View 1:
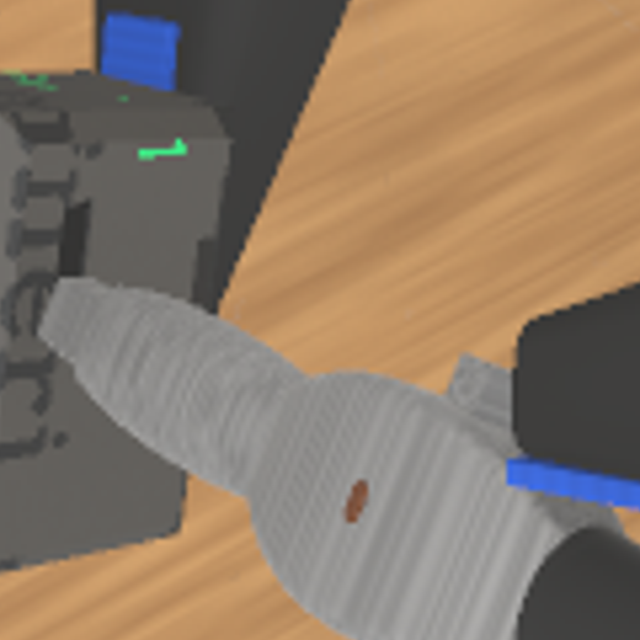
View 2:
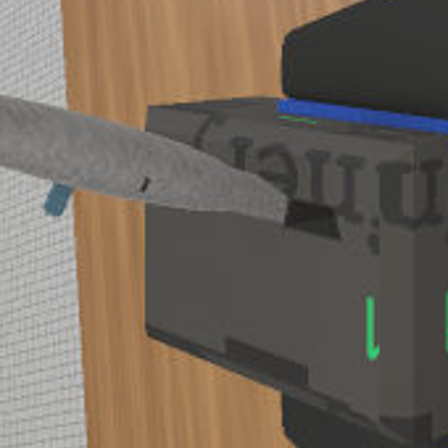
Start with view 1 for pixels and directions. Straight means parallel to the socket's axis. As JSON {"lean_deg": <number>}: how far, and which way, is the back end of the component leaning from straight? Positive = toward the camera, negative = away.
{"lean_deg": 16}
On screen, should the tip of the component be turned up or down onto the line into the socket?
down
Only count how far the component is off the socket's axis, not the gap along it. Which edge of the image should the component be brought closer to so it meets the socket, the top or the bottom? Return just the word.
top
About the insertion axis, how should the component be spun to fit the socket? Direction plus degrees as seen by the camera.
CCW 18°
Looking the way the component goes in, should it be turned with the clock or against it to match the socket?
Against it
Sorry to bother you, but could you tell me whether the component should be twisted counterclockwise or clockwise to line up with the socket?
Counterclockwise
